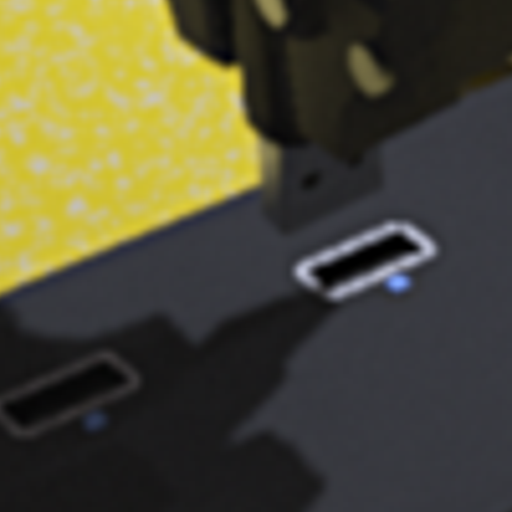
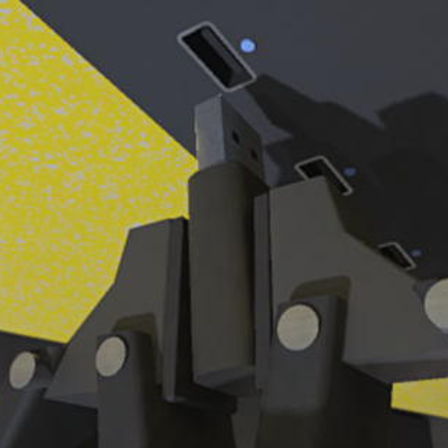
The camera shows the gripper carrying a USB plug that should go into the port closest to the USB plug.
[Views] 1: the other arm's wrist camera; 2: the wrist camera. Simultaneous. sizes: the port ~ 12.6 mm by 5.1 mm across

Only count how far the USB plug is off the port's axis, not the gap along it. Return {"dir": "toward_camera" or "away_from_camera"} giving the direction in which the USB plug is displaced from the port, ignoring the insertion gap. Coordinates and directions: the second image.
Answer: {"dir": "away_from_camera"}

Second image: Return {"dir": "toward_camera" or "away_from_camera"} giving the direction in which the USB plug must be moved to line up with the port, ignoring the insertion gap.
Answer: {"dir": "toward_camera"}

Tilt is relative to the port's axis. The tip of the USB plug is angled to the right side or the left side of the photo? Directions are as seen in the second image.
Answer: It is angled to the left side.

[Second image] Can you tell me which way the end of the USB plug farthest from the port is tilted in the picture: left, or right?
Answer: Right

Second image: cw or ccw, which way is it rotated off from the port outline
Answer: cw

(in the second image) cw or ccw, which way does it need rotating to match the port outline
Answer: ccw

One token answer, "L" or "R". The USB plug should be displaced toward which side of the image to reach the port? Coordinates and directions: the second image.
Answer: L

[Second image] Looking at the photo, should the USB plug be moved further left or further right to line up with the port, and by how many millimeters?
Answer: Further left, 2.3 mm

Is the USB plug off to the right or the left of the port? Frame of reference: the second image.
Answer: It's off to the right.

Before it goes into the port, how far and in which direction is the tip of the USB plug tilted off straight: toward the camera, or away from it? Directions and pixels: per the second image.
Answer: 3° toward the camera

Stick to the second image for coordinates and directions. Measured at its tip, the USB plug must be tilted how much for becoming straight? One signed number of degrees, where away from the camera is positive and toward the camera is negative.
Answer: +3°
